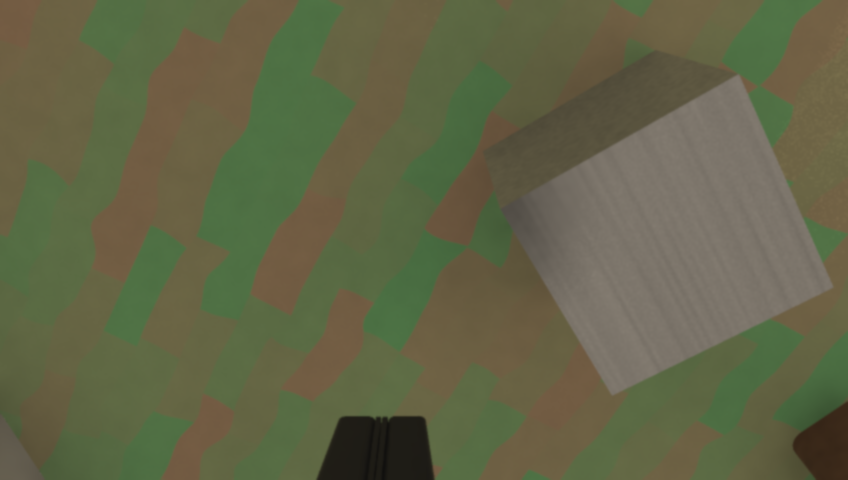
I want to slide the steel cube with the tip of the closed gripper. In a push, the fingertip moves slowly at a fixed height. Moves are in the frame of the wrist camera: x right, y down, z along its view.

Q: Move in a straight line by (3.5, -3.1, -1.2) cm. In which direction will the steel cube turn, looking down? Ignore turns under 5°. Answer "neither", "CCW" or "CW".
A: neither

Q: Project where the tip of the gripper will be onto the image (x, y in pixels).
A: (590, 285)

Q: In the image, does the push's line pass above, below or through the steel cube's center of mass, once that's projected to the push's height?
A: Through it

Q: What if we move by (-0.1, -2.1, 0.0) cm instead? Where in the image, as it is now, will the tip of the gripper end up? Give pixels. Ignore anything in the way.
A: (376, 336)

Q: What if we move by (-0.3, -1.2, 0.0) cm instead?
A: (368, 382)

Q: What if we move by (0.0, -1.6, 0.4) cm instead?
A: (384, 359)
